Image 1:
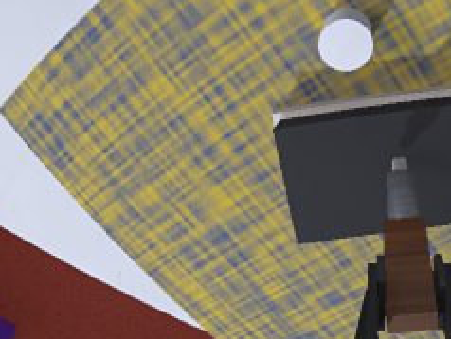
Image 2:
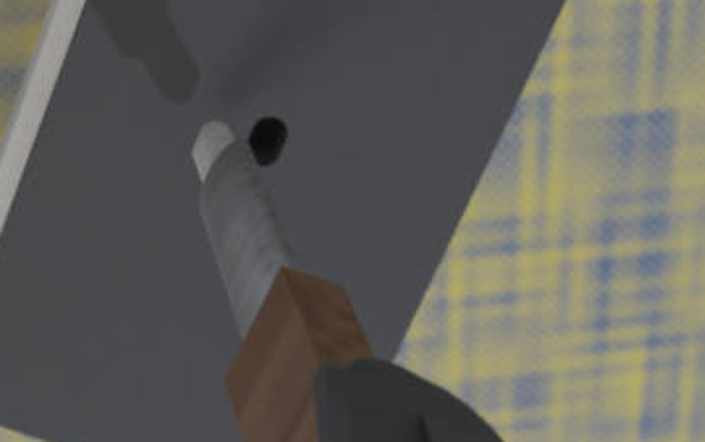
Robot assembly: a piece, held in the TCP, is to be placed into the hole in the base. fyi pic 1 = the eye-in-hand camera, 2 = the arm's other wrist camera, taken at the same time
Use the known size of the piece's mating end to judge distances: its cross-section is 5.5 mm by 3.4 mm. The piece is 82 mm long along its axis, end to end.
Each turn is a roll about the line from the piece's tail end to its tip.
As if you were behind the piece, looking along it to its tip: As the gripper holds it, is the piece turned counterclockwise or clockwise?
counterclockwise
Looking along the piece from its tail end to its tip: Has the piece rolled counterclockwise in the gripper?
yes
